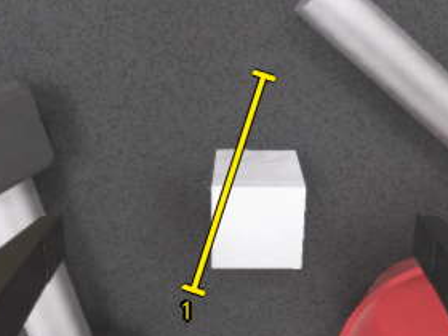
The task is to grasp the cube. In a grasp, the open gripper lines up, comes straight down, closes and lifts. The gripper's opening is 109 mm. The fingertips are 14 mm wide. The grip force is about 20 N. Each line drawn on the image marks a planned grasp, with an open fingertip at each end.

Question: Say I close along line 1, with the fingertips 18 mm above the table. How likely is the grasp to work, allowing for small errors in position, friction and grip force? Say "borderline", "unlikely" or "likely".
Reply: likely
